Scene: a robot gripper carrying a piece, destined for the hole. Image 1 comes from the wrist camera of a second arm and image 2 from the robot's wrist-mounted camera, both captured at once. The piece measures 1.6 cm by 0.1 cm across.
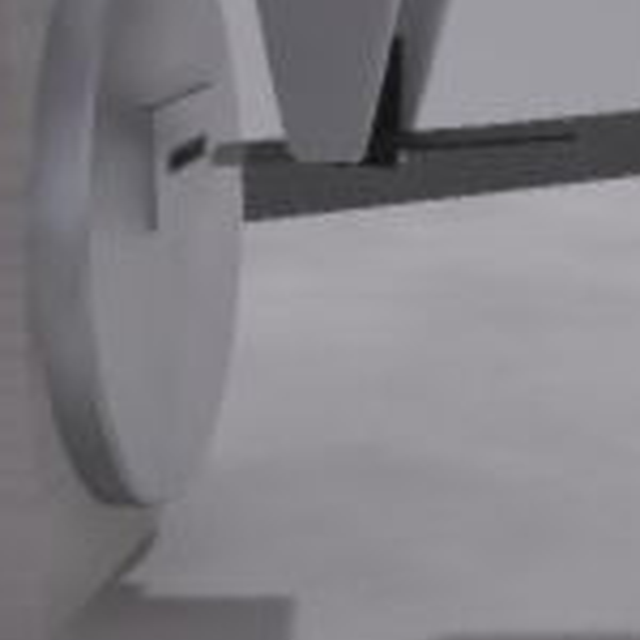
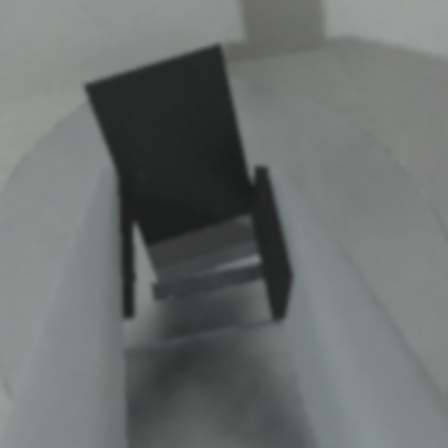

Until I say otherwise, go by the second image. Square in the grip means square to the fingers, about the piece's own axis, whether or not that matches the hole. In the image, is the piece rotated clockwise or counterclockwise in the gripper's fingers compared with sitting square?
counterclockwise
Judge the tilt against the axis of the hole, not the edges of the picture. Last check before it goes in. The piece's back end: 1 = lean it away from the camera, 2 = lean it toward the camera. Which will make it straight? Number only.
1
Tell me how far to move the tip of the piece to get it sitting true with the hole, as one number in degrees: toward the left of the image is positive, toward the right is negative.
10°
